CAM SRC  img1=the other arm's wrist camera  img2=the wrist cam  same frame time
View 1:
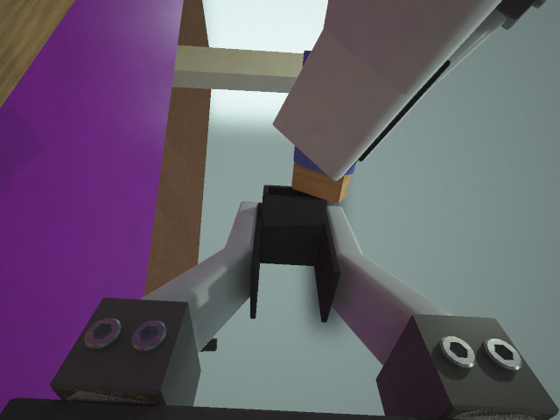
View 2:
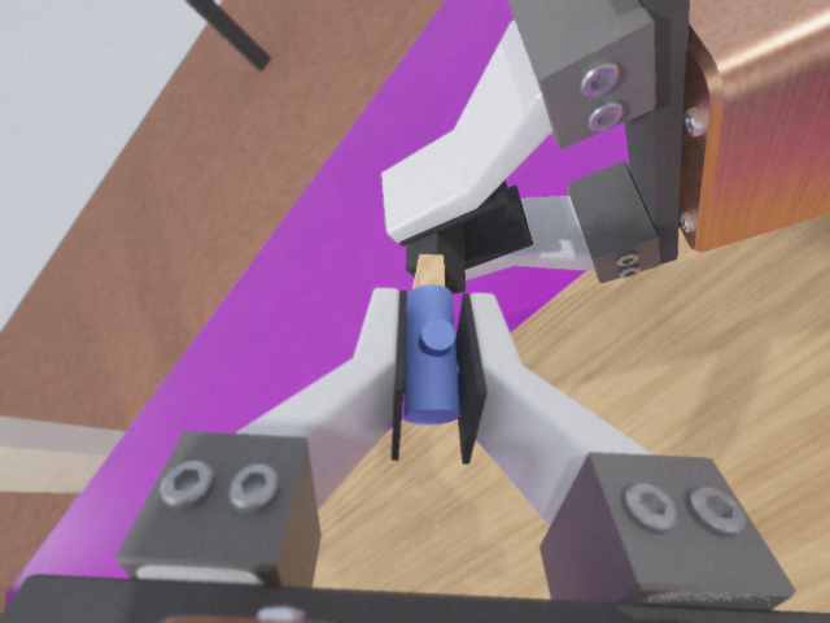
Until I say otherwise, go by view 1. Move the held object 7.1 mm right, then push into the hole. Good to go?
Not yet. That move goes the wrong way. Tilt the held object's rear end 3° away from the camera, pivoting on its tip. Roll it 34° counterclockwise, as seen from its rear end. Move the held object 7.1 mm left. Then guide it straight in.
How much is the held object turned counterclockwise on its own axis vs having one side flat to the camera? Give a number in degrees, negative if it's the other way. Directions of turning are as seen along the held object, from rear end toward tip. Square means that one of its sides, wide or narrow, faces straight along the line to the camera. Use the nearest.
-23
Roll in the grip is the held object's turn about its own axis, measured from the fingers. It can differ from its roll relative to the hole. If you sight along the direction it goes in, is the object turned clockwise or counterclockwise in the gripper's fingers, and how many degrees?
Clockwise, 3 degrees
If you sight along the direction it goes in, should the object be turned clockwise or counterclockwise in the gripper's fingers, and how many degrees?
Counterclockwise, 3 degrees
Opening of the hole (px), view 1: [294, 192]
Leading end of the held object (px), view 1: [318, 192]
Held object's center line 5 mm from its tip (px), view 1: [320, 177]
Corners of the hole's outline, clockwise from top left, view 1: [268, 186], [319, 189], [322, 197], [268, 194]
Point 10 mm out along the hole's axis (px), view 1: [297, 160]
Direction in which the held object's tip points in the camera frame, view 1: [-0.06, 0.86, 0.50]
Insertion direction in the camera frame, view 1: [-0.05, 0.89, 0.45]
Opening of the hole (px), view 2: [436, 280]
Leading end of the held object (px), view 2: [427, 270]
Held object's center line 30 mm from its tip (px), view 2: [430, 386]
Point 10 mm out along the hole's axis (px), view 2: [436, 315]
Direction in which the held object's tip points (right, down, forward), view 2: [0.00, -0.91, 0.42]
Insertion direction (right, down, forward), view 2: [0.04, -0.92, 0.39]
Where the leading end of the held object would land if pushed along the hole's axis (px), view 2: [427, 268]
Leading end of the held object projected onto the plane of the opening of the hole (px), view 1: [318, 194]
